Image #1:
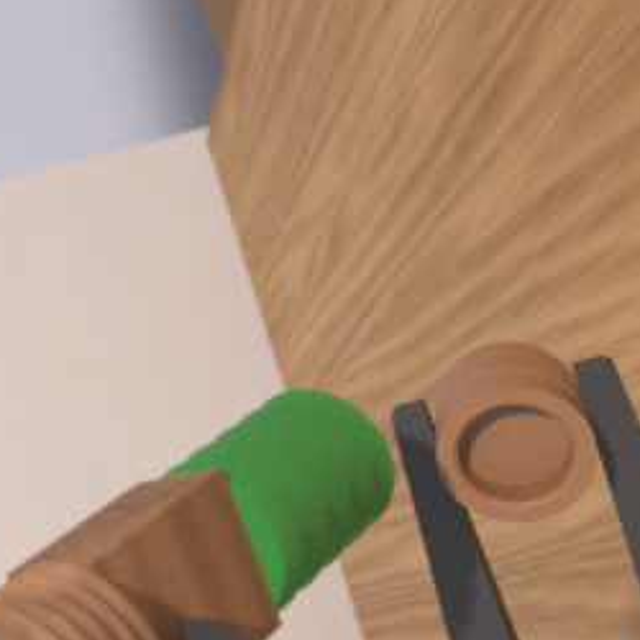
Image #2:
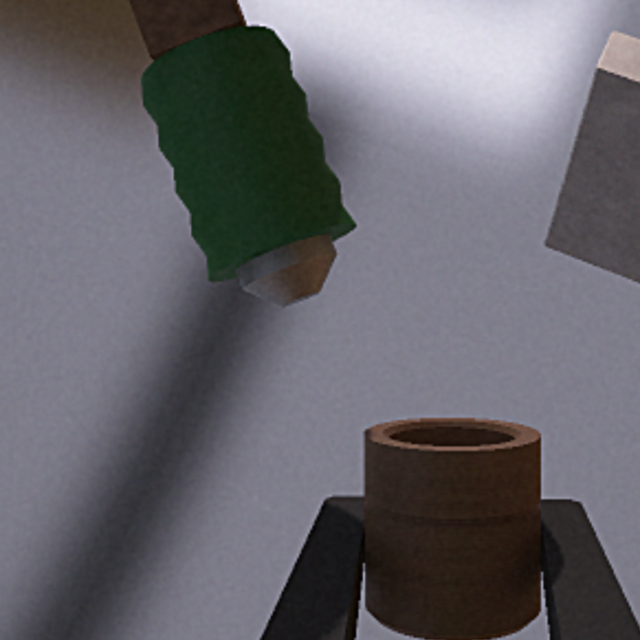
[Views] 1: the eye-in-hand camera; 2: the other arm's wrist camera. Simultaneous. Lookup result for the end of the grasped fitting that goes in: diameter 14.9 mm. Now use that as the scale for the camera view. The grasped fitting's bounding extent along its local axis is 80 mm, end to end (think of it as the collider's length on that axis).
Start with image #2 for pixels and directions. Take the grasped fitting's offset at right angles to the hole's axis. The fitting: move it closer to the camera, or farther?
Closer
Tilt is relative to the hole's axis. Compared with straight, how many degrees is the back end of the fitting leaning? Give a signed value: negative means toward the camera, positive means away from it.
+7°
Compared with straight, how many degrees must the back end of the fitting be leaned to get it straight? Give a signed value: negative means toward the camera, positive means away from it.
-7°
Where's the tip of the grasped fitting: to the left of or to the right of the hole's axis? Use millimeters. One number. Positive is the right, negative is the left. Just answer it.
-21.0
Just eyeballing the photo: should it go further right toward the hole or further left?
It should go further right.
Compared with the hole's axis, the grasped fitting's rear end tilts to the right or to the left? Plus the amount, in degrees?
21° left
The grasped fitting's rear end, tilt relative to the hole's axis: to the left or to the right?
left
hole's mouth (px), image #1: (515, 456)
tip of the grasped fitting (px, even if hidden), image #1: (339, 444)
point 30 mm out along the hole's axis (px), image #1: (529, 542)
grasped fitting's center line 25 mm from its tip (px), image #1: (260, 509)
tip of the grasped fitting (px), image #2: (300, 299)
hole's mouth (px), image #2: (451, 432)
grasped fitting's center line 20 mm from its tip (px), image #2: (253, 174)
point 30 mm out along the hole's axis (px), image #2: (451, 205)
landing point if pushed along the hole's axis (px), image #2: (301, 411)
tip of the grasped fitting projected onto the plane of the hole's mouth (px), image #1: (345, 405)
